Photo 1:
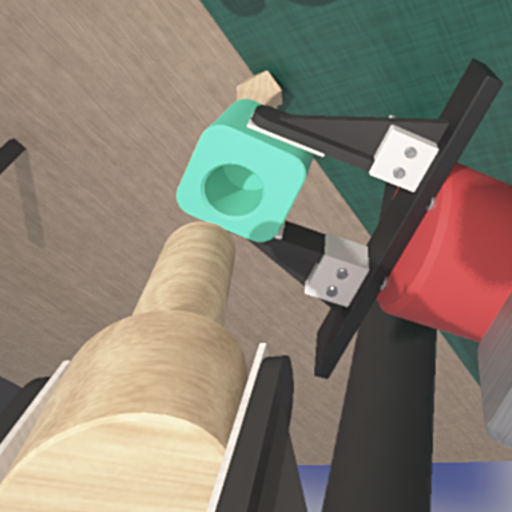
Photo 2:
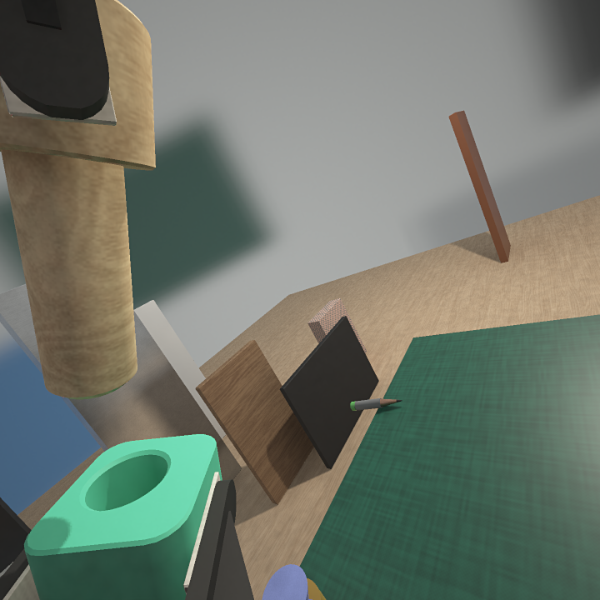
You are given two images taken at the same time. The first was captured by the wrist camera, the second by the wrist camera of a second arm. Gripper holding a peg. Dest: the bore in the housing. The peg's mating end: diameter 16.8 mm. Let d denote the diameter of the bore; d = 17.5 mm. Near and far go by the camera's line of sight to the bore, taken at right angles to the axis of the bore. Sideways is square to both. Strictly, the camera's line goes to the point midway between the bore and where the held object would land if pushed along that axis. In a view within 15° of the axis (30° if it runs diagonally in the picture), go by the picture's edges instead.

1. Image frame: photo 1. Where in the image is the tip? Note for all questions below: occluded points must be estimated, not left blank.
(201, 249)
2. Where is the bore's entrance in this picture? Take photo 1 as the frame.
(232, 192)
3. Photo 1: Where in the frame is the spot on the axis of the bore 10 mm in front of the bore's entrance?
(221, 210)
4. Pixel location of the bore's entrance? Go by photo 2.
(128, 476)
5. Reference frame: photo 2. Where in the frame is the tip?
(95, 381)
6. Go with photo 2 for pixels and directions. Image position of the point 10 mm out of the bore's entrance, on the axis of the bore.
(119, 438)
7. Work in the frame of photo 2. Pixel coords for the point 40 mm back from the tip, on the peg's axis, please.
(71, 189)
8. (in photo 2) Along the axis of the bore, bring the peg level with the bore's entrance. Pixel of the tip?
(118, 480)
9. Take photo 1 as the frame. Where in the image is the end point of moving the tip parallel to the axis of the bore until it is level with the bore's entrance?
(233, 198)
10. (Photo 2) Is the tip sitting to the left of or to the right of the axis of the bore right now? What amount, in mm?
left, 2 mm
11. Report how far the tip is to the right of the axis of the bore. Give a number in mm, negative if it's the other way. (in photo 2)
-2
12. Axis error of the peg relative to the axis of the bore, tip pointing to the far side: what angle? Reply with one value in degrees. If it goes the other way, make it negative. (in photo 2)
14
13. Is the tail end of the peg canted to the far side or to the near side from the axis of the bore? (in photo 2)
near side
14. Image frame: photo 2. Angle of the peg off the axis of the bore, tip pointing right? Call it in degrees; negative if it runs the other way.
-4
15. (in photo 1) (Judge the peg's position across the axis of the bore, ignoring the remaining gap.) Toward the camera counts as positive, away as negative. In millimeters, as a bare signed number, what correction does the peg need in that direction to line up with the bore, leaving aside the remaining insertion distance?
2
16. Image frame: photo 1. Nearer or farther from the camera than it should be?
farther
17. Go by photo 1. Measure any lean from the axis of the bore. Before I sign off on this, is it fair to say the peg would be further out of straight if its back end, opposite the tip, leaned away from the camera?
No
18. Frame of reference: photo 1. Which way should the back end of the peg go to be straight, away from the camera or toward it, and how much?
Away from the camera, 13 degrees.
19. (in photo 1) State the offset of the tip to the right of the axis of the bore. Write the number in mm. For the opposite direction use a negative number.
1
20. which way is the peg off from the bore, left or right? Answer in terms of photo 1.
right
